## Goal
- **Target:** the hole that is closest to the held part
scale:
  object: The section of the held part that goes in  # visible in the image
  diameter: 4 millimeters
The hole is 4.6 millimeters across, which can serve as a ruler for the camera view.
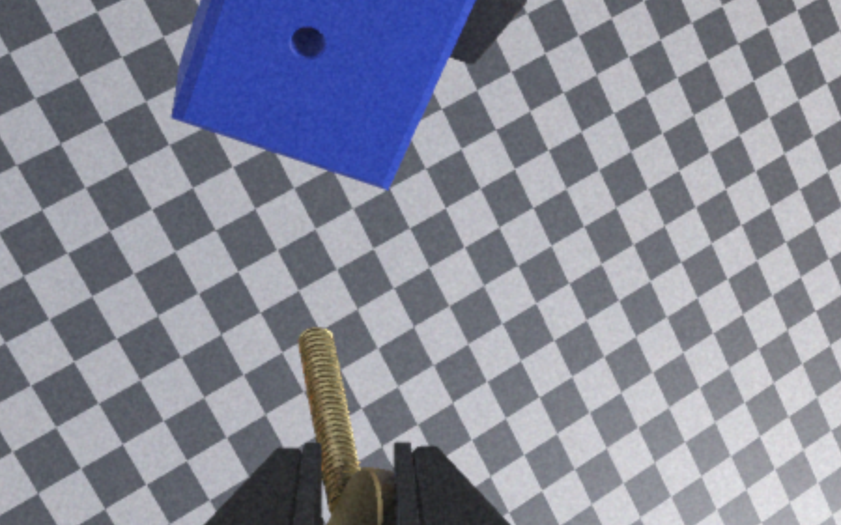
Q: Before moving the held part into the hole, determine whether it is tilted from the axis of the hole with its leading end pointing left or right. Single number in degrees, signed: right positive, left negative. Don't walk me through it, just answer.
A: -8

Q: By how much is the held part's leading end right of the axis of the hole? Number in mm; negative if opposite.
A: 2.2

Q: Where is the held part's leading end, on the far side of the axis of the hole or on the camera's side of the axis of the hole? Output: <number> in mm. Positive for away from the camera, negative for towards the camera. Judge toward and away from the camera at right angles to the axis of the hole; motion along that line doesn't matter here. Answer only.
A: 1.3

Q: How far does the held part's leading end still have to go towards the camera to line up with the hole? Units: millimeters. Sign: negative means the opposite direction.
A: 1.3

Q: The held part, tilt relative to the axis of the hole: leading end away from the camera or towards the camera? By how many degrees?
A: 1 degree towards

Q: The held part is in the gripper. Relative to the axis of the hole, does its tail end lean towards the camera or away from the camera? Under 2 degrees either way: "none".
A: none
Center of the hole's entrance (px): (307, 43)
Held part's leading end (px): (315, 339)
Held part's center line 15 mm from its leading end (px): (333, 434)
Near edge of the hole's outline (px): (308, 27)
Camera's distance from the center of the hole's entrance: 22.3 cm
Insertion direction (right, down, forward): [-0.08, -0.68, 0.73]
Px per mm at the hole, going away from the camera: 6.6
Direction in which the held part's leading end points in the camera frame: [-0.22, -0.70, 0.68]
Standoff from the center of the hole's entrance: 63.8 mm
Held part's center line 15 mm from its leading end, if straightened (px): (312, 431)
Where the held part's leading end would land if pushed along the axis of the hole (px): (323, 52)
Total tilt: 8 degrees
